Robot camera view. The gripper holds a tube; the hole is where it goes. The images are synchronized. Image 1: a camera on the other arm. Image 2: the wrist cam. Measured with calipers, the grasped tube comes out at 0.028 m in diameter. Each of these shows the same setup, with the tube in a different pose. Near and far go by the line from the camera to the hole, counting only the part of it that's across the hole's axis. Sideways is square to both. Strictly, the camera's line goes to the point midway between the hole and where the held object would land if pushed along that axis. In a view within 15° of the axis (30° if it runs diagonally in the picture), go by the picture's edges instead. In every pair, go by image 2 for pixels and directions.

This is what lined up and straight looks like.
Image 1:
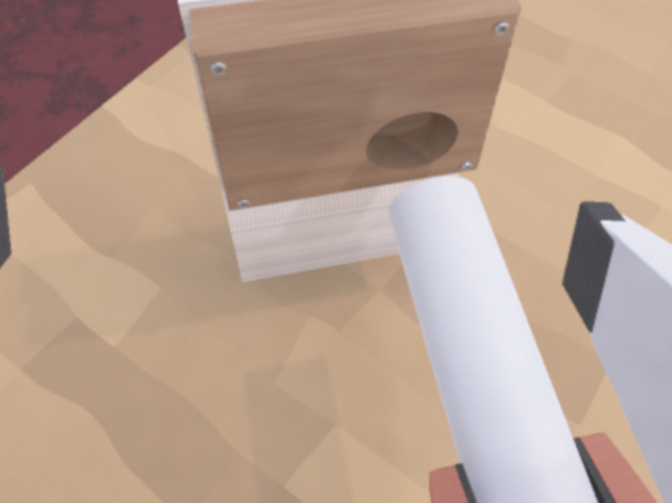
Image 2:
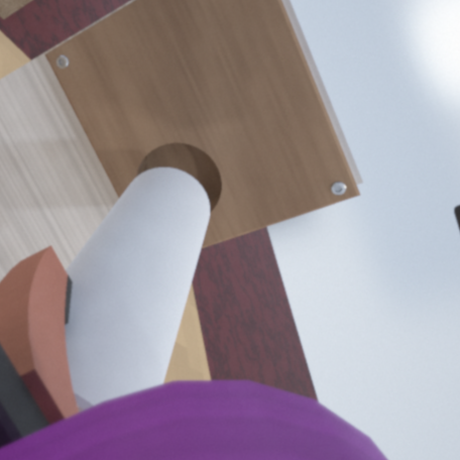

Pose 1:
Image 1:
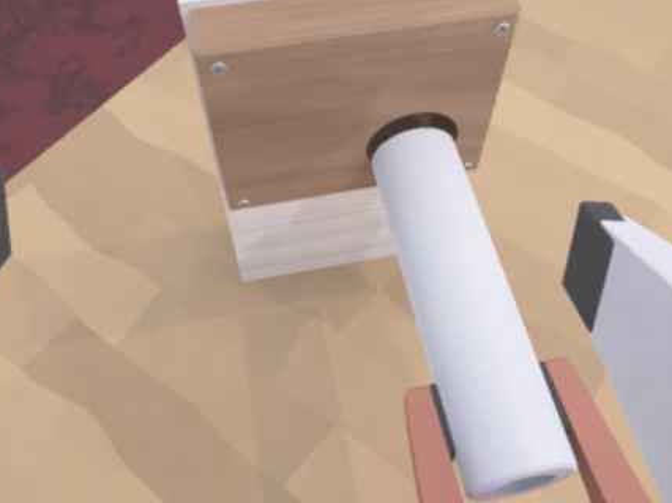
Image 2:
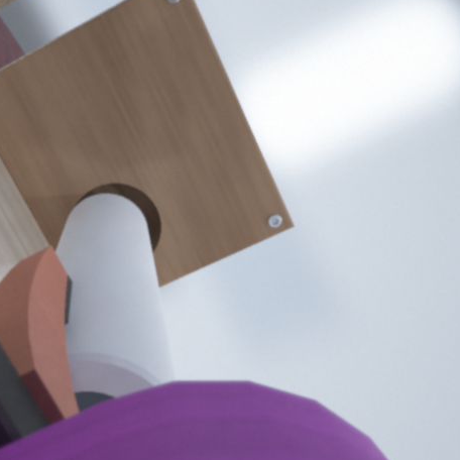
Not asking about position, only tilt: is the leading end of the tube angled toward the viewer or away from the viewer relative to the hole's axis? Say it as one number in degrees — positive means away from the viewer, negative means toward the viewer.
0
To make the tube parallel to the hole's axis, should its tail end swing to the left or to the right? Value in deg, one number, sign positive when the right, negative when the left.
0
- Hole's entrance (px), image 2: (115, 228)
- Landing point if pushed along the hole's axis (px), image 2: (106, 231)

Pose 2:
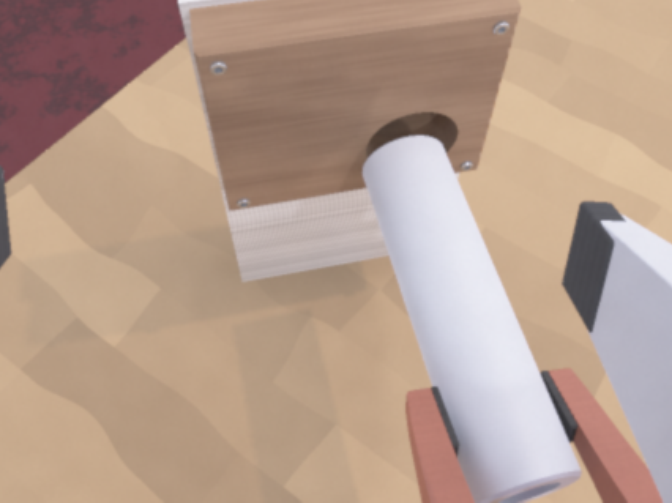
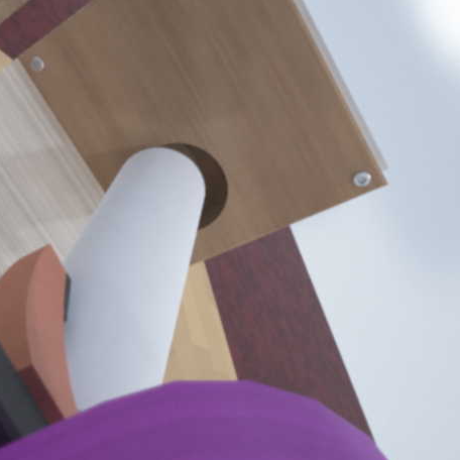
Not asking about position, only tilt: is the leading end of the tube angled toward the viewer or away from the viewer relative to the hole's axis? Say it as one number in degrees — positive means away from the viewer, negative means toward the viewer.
-2
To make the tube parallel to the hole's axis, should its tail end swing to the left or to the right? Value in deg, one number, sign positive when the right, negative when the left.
-2
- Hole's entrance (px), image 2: (178, 189)
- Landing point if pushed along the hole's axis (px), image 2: (162, 184)

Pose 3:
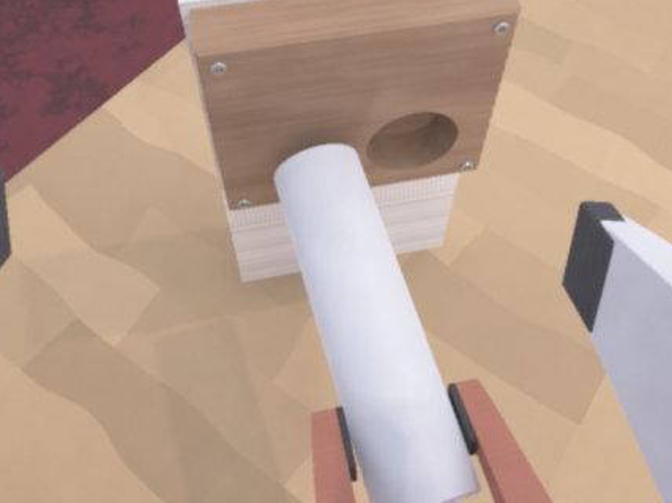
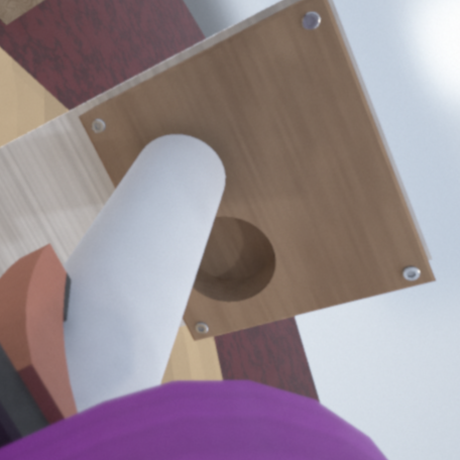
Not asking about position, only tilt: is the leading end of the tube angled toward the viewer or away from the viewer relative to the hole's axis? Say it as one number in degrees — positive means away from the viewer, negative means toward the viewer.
-9
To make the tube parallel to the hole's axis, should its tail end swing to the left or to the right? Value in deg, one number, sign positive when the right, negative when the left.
1
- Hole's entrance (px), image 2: (225, 260)
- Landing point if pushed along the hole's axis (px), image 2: (180, 173)

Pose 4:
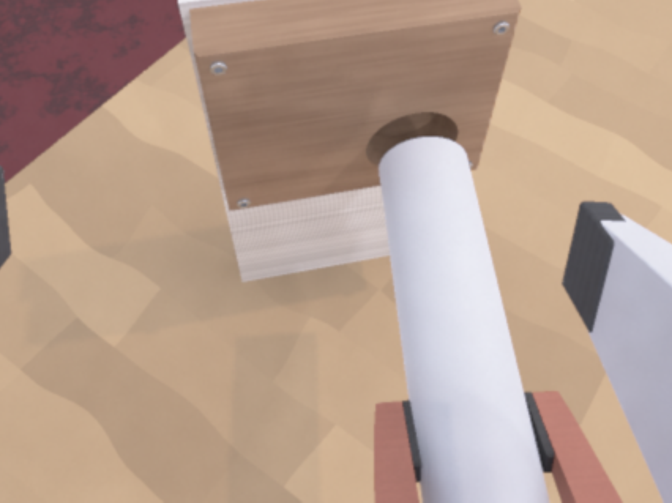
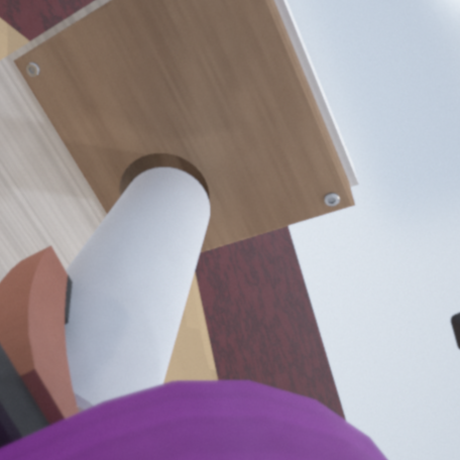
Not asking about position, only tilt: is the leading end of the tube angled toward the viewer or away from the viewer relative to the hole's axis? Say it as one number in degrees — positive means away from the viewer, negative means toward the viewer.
8
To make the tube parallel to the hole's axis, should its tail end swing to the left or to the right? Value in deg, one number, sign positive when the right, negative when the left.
3
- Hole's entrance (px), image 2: (163, 194)
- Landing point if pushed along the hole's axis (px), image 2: (171, 191)

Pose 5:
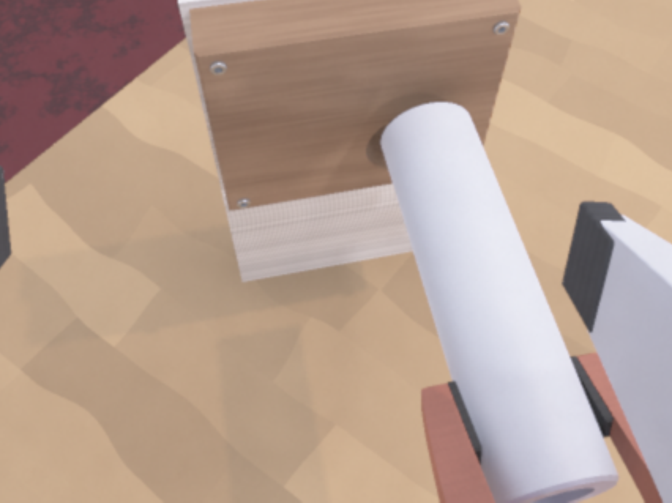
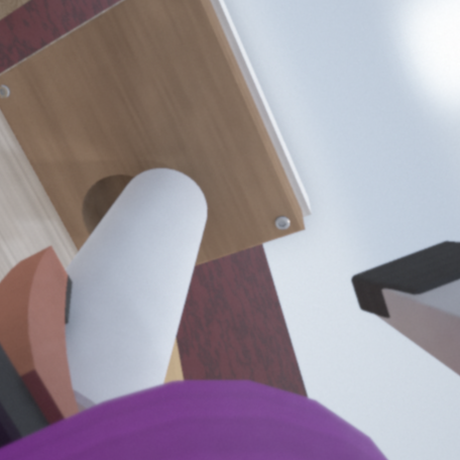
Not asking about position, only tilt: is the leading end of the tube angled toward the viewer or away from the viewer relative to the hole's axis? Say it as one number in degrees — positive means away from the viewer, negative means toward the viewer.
0
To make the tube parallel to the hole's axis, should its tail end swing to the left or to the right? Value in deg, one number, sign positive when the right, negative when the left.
0
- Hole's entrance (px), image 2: (123, 216)
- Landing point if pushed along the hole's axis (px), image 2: (168, 199)
